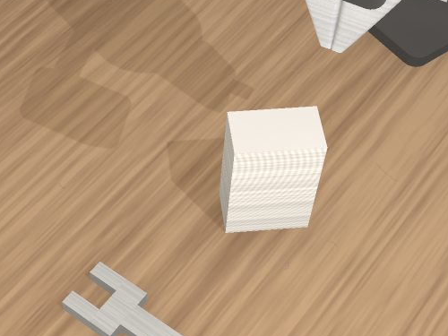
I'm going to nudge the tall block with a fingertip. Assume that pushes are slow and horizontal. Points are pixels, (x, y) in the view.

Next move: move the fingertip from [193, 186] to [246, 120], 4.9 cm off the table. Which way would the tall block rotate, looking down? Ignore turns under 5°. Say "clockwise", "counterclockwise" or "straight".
clockwise
